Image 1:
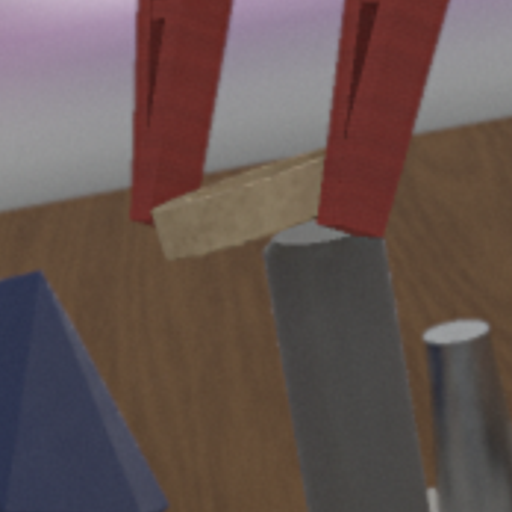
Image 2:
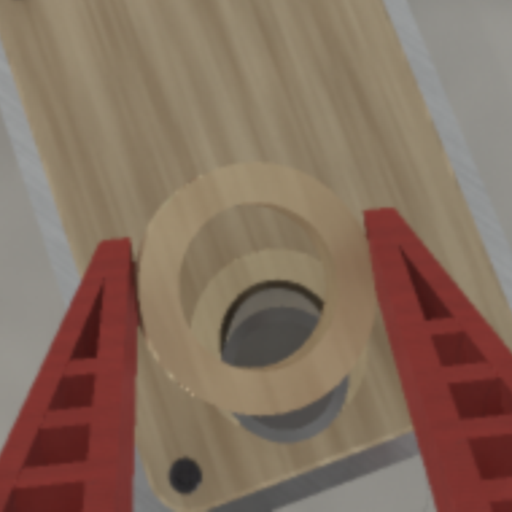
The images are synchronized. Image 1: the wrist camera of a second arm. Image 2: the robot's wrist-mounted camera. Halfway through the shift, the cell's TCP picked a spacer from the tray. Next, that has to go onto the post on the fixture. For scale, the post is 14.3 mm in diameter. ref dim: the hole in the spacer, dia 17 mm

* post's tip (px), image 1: x=321, y=230
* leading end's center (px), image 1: x=275, y=222
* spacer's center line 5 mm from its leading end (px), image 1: x=261, y=179
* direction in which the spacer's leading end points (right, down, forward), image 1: [0.32, 0.95, -0.05]
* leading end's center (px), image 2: x=249, y=285
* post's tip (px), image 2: x=284, y=375
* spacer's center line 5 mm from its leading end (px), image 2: x=257, y=285
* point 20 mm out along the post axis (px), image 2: x=287, y=396
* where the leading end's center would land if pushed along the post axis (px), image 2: x=249, y=284
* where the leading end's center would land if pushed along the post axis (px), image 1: x=281, y=256
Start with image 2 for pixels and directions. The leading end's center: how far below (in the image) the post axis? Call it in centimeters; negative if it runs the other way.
-0.96
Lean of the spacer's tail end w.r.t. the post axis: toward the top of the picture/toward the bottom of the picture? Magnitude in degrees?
2 degrees up
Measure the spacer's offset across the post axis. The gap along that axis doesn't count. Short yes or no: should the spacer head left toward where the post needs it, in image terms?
No
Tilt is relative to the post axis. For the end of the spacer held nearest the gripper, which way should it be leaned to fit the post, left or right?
left
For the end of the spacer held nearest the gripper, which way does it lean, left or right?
right
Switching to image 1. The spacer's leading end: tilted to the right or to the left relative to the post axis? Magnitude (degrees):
8 degrees right
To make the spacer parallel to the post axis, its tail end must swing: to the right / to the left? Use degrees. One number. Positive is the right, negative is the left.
8
